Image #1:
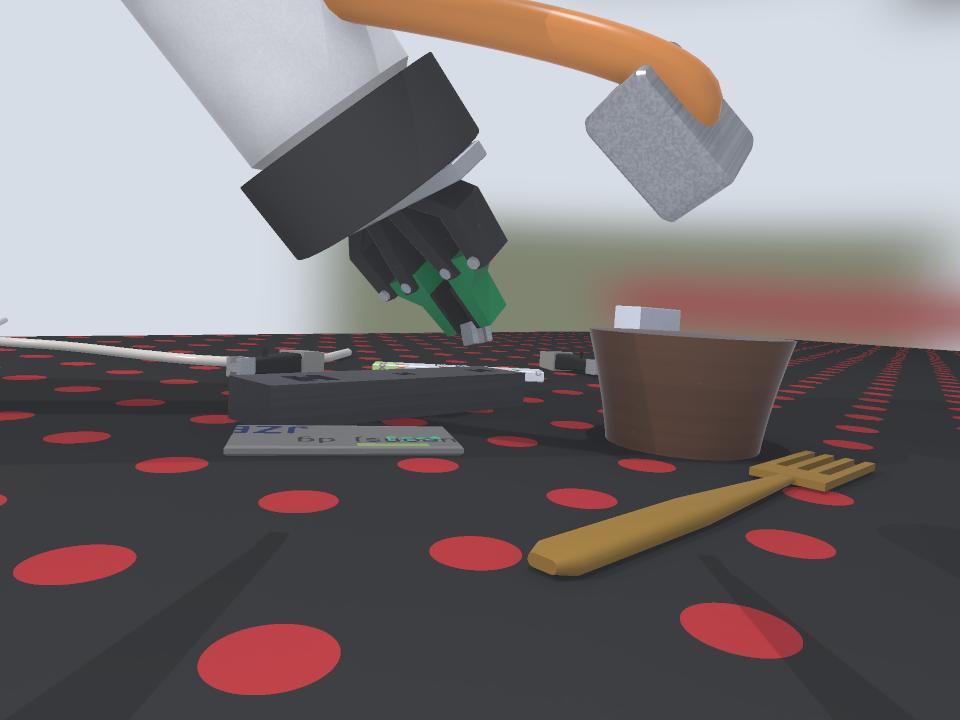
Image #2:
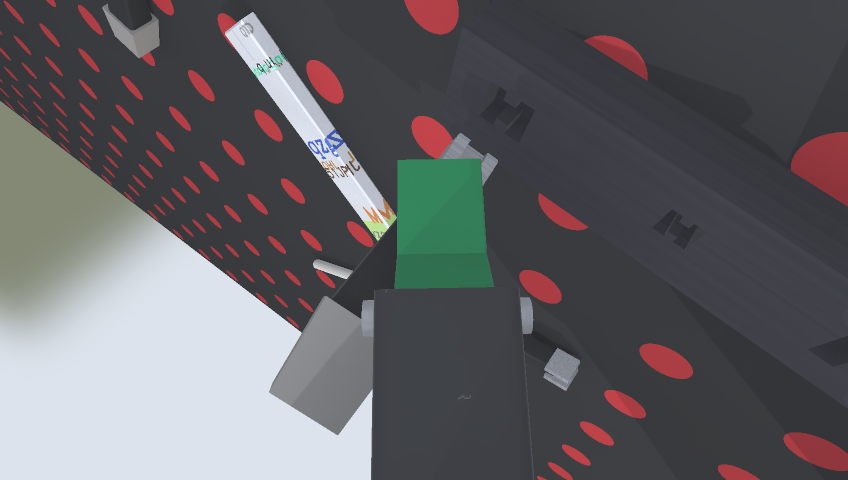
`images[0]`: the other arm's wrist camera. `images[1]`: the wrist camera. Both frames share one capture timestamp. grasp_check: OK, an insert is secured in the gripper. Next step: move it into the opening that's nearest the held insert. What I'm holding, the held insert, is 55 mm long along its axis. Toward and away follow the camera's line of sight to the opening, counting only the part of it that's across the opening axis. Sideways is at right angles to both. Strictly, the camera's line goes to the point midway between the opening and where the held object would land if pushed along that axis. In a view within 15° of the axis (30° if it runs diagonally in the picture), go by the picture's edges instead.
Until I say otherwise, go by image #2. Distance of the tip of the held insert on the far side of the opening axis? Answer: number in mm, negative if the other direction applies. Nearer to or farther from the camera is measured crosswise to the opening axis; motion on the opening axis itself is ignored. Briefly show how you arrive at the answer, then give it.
Image #2: tip at x=472, y=152, opening at x=505, y=113
Image #1: tip at x=478, y=343, opening at x=480, y=370
Let g be the gap along the axis, d the offset away from image #2's camera, and s the offset to the right in image #2
s ≈ 0.6 mm
In image #2 it looks 9.4 mm out along the axis: 0.75 g + 0.66 d = 9.4
In image #1 it looks 11.0 mm out along the axis: 1.0 g + 0.08 d - 0.05 s = 11.0
Solving: g = 10.9 mm, d = 1.9 mm
Answer: 1.9
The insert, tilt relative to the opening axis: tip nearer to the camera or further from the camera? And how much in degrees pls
13 deg nearer
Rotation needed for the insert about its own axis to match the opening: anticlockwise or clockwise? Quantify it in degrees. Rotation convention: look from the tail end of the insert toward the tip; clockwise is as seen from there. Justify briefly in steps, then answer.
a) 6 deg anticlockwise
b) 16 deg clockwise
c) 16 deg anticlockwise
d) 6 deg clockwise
Across its tip, its midline runs from x=454, y=139 to x=490, y=165
Matched to the opening, that would run from x=453, y=141 to x=491, y=163
So it's rolled about 16° clockwise
Answer: c
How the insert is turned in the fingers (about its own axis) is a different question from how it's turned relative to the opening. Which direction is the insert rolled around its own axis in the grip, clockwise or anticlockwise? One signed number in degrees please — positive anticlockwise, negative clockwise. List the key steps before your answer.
Across its tip, its midline runs from x=454, y=139 to x=490, y=165
Square in the fingers, that would run from x=453, y=141 to x=491, y=163
So it's rolled about 16° clockwise
Answer: -16
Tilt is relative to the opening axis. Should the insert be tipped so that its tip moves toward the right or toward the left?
Its tip should move toward the right.
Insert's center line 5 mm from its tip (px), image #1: x=475, y=331
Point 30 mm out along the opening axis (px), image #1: x=484, y=296
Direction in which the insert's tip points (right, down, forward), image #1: [0.19, 0.98, -0.02]
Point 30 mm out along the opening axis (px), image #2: x=411, y=212
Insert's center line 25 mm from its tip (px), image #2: x=400, y=261
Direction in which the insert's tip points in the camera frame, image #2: [0.54, -0.82, 0.21]
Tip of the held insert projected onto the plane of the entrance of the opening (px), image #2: x=503, y=119
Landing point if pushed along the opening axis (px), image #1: x=476, y=370
